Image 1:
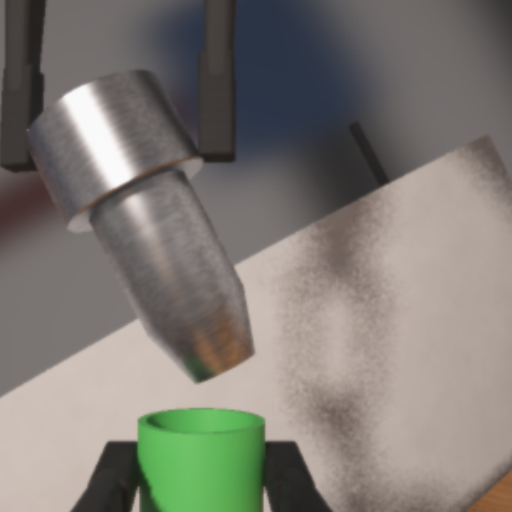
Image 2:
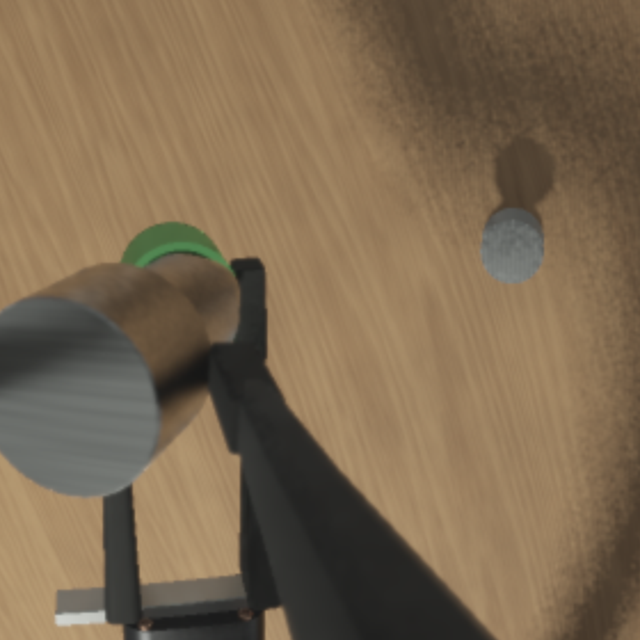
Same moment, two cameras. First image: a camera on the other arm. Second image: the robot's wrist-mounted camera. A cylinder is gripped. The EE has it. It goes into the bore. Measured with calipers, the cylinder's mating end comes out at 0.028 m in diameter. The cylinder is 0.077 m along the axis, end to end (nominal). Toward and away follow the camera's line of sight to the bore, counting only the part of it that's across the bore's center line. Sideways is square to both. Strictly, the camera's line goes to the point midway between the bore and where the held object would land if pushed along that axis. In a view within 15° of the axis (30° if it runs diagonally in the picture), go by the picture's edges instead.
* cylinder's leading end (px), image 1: (225,368)
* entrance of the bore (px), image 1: (201,419)
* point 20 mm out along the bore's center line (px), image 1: (201,341)
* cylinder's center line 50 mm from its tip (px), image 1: (136,197)
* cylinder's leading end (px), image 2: (207,292)
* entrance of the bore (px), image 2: (180,300)
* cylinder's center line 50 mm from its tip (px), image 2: (124,354)
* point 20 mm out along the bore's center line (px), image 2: (188,321)
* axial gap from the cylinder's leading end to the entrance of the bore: 12.6 mm
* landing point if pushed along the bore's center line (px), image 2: (201,280)
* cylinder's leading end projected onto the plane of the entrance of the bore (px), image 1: (224,415)
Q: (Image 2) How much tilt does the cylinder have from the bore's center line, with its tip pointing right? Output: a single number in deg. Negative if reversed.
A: 25
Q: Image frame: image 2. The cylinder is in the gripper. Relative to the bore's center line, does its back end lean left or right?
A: left
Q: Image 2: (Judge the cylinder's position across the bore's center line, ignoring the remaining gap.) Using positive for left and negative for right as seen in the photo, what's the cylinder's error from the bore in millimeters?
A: -7.3 mm
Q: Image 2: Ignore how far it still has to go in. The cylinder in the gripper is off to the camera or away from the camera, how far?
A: To the camera, 2.9 mm.
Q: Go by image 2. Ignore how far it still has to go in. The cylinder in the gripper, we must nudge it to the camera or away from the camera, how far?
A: Away from the camera, 2.9 mm.
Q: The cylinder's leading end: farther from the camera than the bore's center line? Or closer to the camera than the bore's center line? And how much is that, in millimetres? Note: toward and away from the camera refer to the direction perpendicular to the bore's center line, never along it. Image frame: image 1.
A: farther, 5.1 mm
